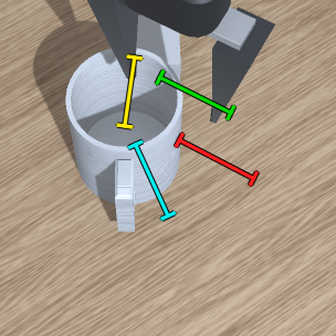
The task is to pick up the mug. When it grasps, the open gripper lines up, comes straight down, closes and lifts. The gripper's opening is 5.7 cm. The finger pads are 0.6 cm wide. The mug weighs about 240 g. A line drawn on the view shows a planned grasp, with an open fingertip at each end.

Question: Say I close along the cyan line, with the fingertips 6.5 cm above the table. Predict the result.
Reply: It's held firmly, and lifts cleanly.
